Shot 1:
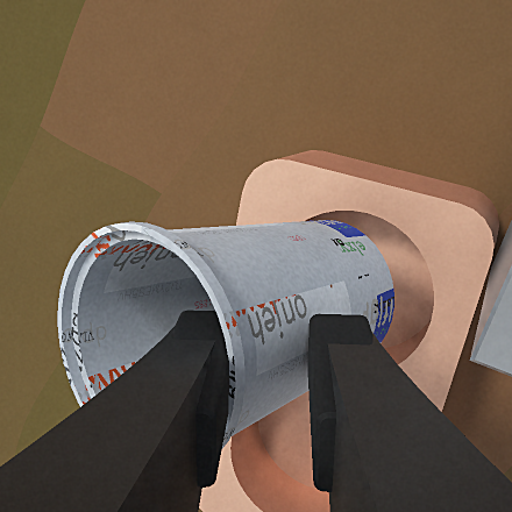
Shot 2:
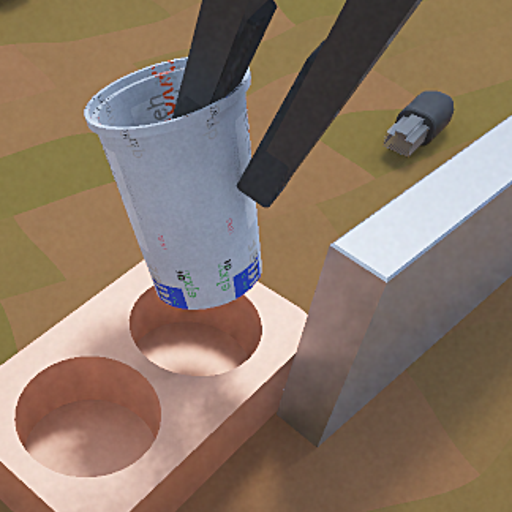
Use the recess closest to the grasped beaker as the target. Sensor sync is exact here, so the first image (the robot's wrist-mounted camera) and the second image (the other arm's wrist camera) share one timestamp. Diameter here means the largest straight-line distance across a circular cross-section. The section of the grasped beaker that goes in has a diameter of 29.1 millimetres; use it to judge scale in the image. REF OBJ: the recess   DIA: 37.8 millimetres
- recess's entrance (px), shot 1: (346, 296)
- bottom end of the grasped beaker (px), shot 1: (329, 293)
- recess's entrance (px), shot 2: (195, 323)
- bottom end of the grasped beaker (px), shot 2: (207, 276)
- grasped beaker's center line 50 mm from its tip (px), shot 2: (166, 95)
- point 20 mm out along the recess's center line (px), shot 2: (202, 272)
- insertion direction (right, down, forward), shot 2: [-0.01, 0.60, 0.80]
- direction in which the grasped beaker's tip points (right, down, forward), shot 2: [0.26, 0.73, 0.63]
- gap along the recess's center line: 14.8 mm
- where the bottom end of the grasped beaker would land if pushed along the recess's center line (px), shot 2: (202, 313)
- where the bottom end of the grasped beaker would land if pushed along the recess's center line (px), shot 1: (346, 276)
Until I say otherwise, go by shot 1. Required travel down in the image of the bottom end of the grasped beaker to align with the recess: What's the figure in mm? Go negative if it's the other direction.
+4.5
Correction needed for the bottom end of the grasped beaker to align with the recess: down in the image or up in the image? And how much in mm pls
down, 4.5 mm
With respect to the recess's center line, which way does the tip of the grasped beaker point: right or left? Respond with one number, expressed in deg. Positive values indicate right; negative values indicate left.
+20
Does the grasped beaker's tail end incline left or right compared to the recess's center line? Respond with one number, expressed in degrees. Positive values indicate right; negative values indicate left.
-20
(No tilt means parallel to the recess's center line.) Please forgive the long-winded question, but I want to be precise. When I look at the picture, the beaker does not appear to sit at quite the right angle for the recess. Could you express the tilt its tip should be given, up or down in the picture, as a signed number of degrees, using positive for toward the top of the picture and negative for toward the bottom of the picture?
+2°
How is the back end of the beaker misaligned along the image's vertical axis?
Tilted up
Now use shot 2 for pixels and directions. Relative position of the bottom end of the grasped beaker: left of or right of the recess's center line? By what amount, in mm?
right, 1.6 mm
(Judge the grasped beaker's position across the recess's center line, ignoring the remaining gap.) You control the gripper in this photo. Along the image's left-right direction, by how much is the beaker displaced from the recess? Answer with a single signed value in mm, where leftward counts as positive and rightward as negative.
-1.6 mm
